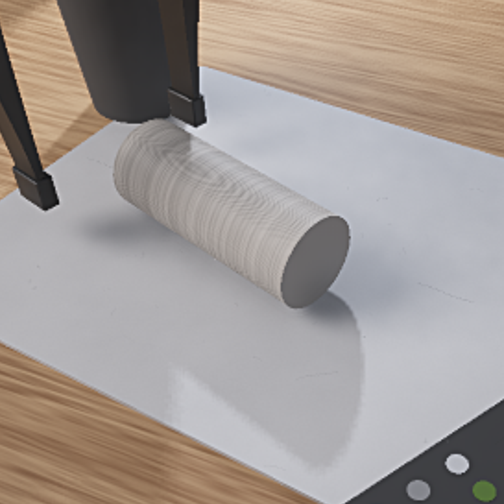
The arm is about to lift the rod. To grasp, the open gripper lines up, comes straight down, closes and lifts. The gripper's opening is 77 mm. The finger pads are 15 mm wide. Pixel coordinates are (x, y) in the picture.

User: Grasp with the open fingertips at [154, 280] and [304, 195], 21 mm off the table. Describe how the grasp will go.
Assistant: It's held firmly, and lifts cleanly.
